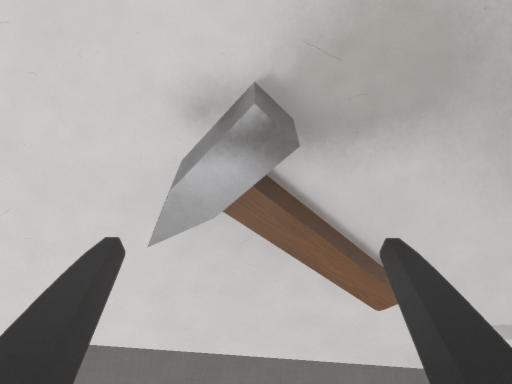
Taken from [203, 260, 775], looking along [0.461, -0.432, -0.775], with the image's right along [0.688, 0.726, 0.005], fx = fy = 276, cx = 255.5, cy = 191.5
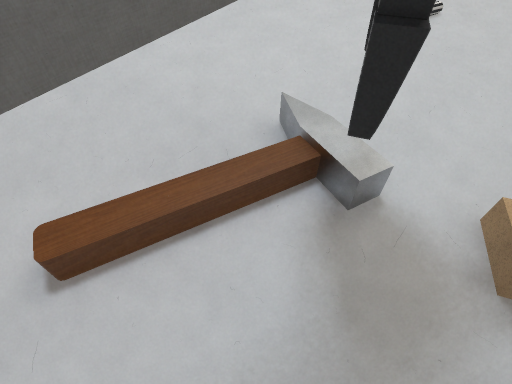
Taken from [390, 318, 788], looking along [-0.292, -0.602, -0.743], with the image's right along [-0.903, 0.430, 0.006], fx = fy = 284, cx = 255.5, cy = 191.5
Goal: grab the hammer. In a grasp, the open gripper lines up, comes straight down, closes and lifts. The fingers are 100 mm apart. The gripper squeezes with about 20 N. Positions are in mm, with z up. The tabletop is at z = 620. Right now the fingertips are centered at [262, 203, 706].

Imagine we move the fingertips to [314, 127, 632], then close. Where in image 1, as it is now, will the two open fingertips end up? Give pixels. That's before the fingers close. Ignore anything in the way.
[166, 245] and [292, 245]

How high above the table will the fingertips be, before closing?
12 mm

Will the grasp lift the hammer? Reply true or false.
false
